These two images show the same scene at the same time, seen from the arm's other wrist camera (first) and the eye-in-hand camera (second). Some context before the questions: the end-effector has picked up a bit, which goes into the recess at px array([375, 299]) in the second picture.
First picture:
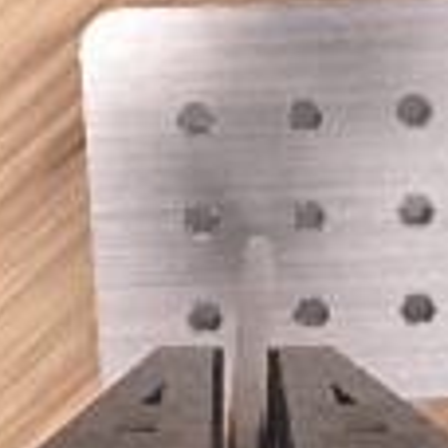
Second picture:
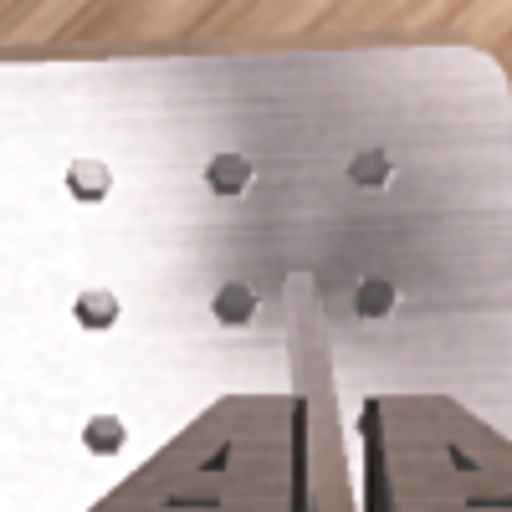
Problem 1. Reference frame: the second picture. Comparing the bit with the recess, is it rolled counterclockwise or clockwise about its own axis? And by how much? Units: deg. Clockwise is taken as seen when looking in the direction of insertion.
Hard to tell from this view: somewhere between 16 deg clockwise and 18 deg counterclockwise. I'd look again from closer, or from another side.
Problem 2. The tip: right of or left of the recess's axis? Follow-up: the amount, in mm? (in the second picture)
6.8 mm left
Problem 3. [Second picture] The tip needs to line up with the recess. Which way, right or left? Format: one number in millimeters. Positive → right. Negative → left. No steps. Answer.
6.8
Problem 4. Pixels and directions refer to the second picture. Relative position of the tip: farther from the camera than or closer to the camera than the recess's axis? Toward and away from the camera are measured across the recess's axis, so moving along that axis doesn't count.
Closer
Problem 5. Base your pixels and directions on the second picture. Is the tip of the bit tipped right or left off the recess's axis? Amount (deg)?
3 deg left
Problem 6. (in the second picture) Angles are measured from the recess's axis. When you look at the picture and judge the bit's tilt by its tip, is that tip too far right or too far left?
The tip is too far left.
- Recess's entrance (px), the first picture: (200, 221)
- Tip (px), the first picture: (258, 246)
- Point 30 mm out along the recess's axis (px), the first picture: (194, 311)
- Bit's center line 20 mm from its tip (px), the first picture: (255, 307)
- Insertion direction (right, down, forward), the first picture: [0.00, -0.15, 0.99]
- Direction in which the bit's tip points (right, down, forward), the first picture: [0.05, -0.15, 0.99]
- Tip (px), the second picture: (300, 285)
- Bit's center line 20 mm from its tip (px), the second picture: (310, 367)
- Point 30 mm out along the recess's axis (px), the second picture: (392, 432)
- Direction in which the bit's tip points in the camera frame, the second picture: [-0.05, -0.14, 0.99]
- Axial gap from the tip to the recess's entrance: 2.9 mm
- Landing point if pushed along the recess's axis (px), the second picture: (300, 275)
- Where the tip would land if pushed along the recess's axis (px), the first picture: (258, 239)
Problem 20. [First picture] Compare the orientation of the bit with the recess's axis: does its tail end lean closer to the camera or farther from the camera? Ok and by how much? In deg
0 deg
